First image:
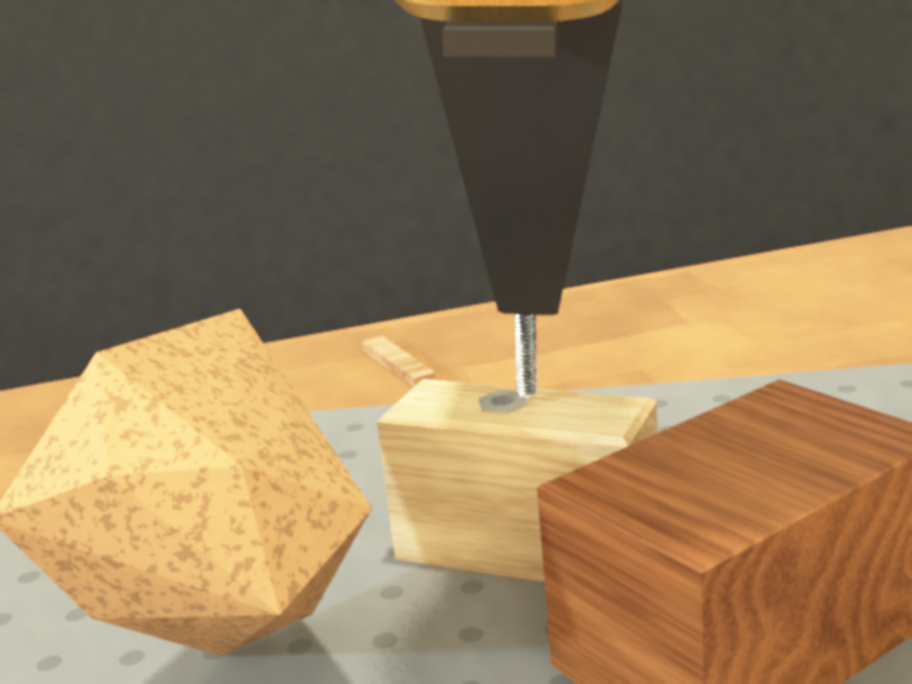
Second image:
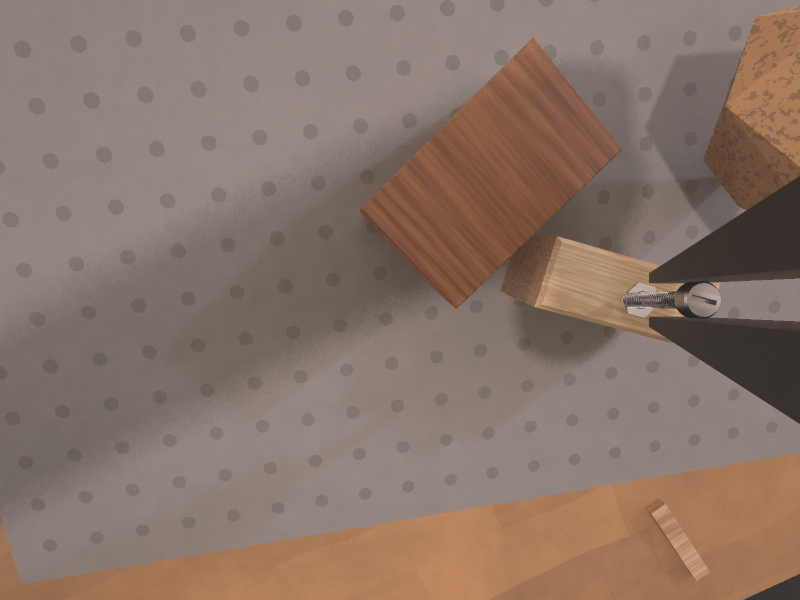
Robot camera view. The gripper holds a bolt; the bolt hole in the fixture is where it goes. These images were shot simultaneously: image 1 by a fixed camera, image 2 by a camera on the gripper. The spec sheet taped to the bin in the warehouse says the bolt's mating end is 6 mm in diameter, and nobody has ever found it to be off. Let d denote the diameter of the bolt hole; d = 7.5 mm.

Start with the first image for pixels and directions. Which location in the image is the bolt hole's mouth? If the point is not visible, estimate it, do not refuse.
(502, 400)
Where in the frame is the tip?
(526, 392)
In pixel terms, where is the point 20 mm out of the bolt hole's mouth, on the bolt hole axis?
(496, 335)
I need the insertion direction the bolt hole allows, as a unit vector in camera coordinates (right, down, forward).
[0.10, 0.93, 0.35]
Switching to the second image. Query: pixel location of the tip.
(628, 299)
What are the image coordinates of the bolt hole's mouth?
(641, 300)
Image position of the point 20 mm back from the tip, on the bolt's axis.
(657, 299)
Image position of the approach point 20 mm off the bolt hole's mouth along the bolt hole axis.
(675, 309)
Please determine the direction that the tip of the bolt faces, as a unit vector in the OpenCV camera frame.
[0.00, 0.00, 1.00]
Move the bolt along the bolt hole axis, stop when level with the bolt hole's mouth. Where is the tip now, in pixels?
(625, 299)
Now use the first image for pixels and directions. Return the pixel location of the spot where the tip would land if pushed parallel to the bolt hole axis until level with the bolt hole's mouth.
(527, 400)
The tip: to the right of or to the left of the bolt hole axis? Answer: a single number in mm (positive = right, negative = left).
7.1
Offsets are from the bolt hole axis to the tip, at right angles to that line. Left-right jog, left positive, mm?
7.1 mm
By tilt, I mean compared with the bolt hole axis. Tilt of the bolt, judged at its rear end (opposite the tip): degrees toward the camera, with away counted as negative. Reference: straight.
10°
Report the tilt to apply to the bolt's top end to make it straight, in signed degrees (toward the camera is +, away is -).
-10°
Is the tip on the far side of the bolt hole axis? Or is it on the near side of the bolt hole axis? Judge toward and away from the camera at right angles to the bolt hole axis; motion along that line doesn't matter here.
Near side
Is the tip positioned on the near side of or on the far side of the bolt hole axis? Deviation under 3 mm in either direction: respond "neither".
neither
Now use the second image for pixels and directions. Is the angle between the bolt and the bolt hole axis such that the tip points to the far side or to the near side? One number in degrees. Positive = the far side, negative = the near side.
7
